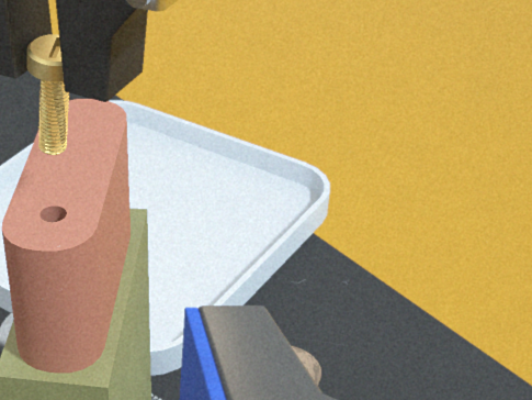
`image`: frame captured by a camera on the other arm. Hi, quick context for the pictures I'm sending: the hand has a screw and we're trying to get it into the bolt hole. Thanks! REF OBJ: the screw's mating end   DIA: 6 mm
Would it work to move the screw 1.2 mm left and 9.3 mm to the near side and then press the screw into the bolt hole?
No. That move goes the wrong way. Tilt the screw's tail end 6° left and 4° to the far side, pivoting on its tip. Move the screw 1.2 mm left and 9.3 mm to the far side. Then slide it straight in.
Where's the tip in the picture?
[52, 147]
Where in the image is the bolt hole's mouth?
[53, 214]
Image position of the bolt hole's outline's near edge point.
[54, 222]
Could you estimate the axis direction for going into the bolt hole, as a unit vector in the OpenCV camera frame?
[0.08, 0.79, 0.61]
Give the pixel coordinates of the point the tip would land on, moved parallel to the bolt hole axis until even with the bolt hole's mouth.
[60, 238]
